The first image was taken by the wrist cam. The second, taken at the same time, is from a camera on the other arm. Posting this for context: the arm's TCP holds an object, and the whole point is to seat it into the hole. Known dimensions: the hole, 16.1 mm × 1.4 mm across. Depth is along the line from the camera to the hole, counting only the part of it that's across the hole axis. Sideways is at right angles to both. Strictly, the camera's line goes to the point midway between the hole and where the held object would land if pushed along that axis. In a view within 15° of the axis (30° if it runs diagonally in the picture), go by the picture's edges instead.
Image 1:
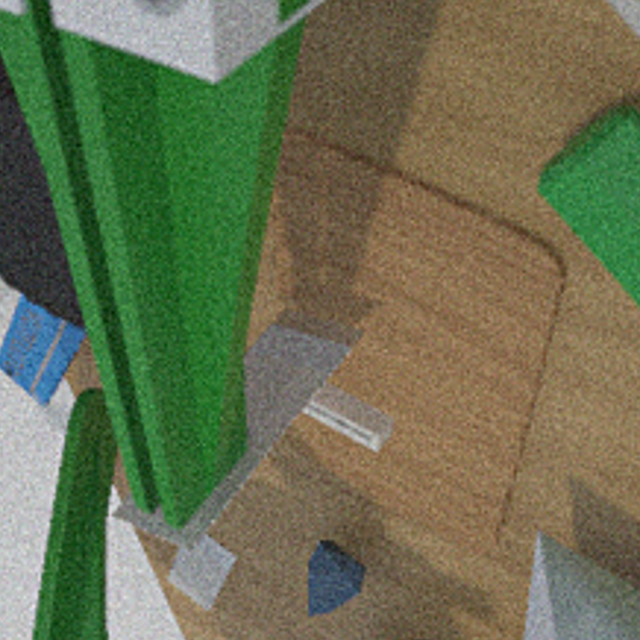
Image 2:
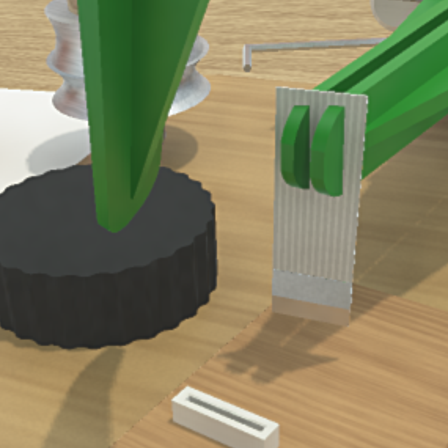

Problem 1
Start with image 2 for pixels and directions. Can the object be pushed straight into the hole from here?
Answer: No. Tilt the object's back end 2 degrees to the far side, pivoting on its tip. Twist it 14 degrees clockwise, as seen from its back end. Shift the object 15.7 mm left and 24.8 mm to the near side. Then slide it straight in.
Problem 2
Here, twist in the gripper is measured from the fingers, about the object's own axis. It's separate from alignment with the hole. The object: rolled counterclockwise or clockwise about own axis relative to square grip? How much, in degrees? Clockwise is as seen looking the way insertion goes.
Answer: Counterclockwise, 14 degrees
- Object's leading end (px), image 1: (324, 319)
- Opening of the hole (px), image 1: (331, 419)
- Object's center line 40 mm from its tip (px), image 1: (174, 502)
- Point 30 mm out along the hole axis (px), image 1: (231, 537)
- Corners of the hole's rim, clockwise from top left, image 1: (294, 396), (369, 437), (369, 442), (294, 401)
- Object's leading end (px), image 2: (309, 318)
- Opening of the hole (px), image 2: (224, 411)
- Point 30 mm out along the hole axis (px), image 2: (218, 264)
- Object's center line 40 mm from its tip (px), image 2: (319, 125)
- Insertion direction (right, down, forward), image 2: [0.08, 0.82, 0.57]
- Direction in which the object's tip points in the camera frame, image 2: [0.07, 0.79, 0.60]
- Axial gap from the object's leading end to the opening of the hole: 2.8 mm
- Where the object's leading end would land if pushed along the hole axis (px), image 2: (309, 330)
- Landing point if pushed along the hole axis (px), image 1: (334, 309)
